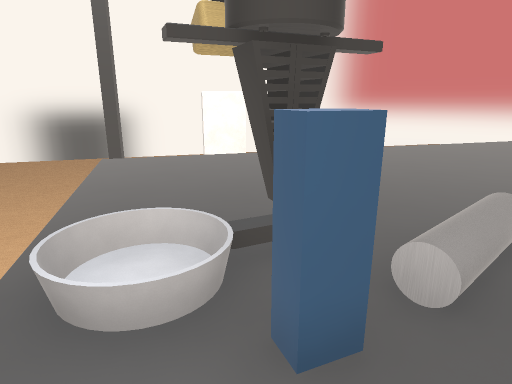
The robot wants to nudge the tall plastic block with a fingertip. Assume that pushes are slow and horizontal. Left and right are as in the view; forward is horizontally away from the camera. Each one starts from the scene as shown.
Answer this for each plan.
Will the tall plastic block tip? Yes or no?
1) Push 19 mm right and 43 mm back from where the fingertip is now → Yes
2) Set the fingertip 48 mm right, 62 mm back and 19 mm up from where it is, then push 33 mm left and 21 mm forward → Yes
